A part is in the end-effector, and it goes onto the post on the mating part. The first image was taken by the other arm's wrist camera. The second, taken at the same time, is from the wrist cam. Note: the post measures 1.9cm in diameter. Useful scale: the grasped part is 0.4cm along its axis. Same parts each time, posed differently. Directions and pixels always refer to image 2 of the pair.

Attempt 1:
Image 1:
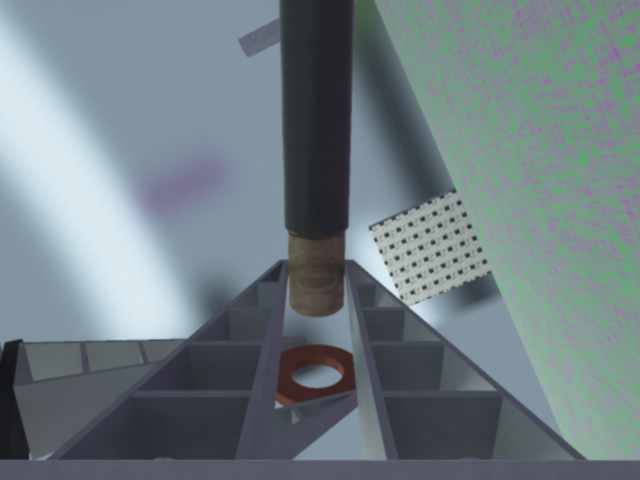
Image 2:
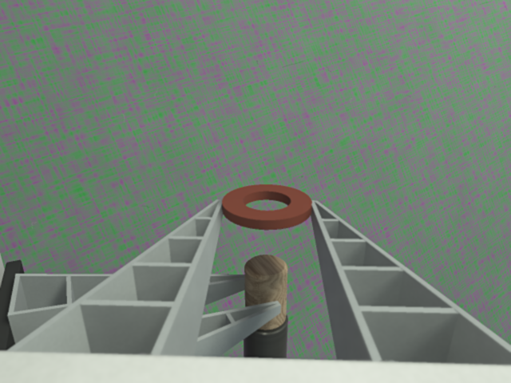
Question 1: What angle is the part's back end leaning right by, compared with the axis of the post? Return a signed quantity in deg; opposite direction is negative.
0.0
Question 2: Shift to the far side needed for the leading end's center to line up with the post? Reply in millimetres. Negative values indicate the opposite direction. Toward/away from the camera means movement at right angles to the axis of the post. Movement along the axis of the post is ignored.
0
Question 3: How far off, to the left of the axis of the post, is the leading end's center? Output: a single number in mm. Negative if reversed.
0
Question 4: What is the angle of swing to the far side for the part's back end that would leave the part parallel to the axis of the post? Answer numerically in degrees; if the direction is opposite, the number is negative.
0.0
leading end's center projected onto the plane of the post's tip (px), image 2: [266, 264]

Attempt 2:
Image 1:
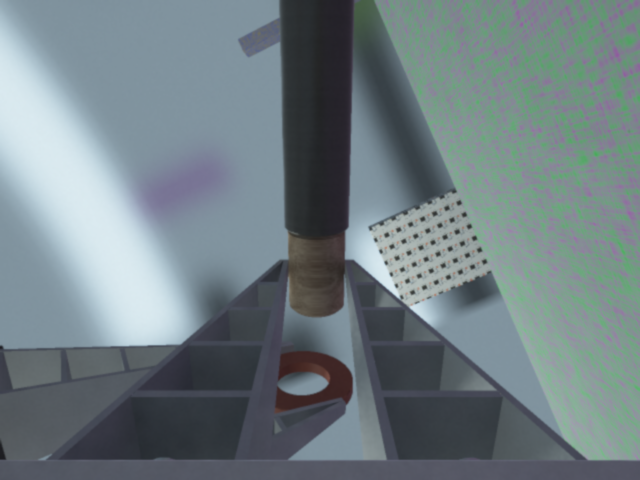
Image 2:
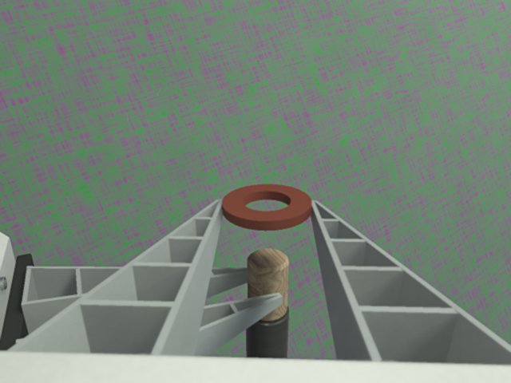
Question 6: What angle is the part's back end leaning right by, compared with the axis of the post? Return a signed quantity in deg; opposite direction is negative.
-1.0
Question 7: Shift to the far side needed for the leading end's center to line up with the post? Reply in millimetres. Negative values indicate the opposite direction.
6
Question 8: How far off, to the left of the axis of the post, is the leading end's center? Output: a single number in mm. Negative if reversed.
1
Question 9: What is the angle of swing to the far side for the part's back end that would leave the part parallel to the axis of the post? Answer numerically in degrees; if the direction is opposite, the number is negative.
0.8
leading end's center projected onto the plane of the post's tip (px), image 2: [266, 265]

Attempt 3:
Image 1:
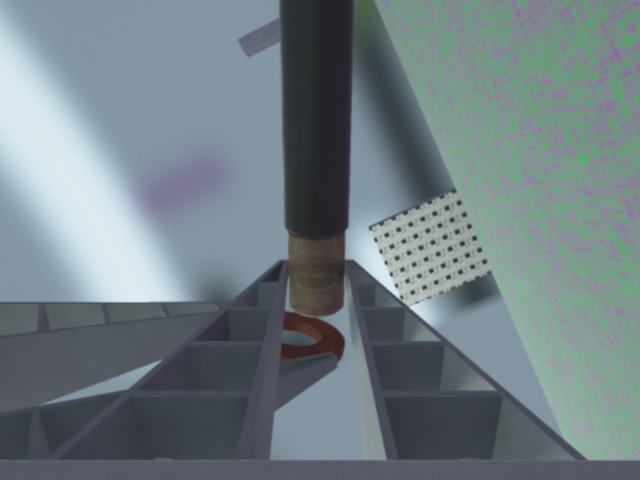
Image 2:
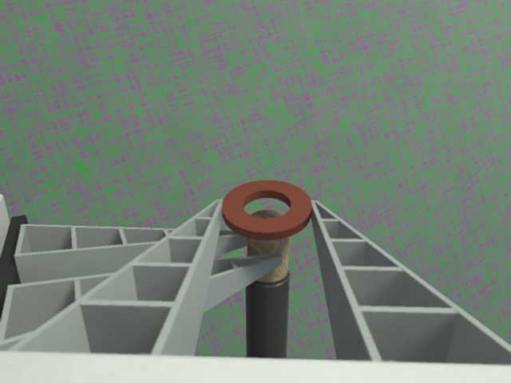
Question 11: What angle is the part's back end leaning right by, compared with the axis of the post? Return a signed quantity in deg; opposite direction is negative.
-1.0
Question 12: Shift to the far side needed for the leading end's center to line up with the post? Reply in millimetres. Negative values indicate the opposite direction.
9
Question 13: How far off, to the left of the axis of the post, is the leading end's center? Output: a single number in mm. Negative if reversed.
1
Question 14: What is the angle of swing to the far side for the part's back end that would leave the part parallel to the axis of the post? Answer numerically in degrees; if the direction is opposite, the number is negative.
11.6
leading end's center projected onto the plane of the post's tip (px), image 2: [266, 227]

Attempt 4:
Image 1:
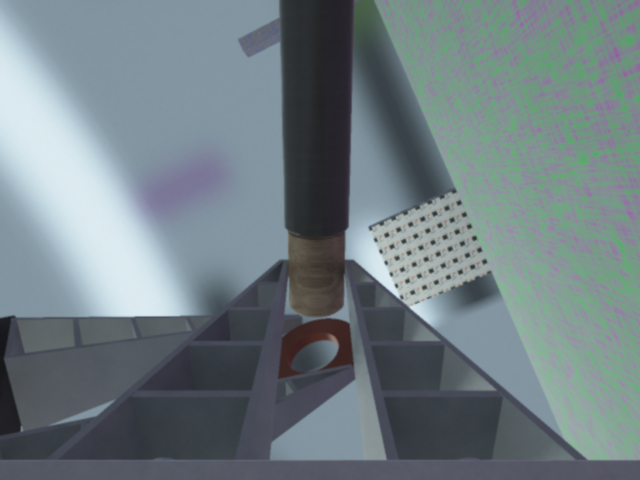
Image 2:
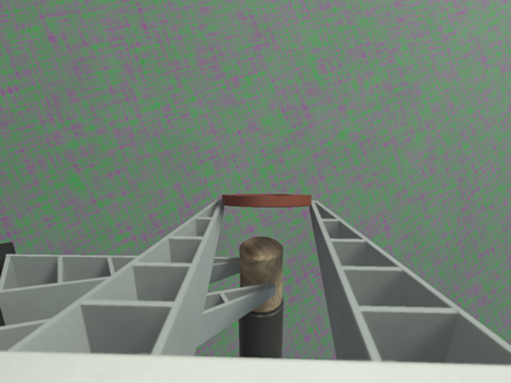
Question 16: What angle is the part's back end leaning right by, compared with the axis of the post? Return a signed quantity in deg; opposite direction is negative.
-0.3
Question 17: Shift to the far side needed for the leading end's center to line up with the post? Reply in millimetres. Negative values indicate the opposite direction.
0
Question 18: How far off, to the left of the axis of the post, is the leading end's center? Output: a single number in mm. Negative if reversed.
-2
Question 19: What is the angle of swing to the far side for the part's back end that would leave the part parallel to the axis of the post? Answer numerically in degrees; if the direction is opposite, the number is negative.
-21.2
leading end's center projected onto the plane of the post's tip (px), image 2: [266, 246]

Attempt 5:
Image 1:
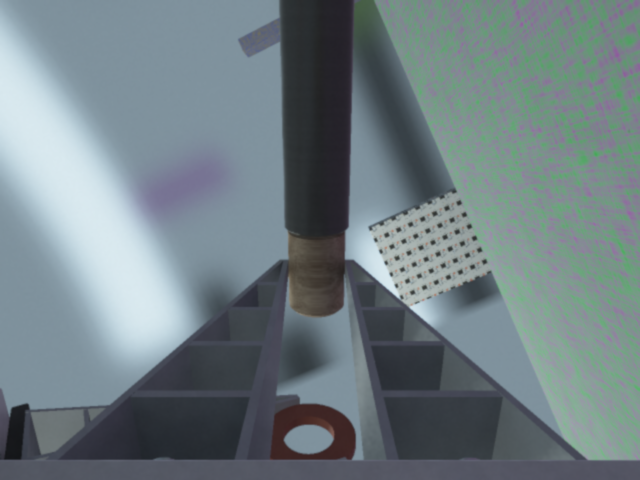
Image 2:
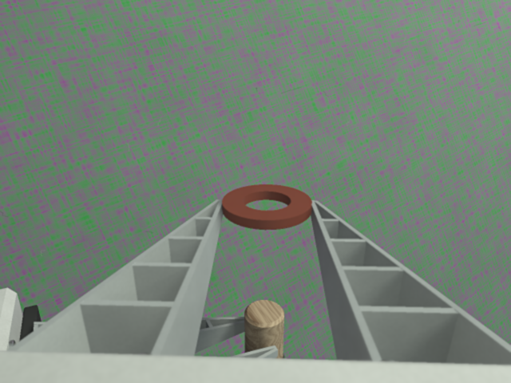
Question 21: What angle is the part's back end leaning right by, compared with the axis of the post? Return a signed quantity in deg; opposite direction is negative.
-0.1
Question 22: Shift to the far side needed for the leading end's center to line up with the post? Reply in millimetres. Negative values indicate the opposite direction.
3
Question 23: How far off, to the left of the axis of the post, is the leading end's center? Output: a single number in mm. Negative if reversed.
-1
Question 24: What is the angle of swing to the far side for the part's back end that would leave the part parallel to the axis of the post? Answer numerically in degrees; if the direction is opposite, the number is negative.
0.0
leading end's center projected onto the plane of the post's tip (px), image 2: [265, 315]
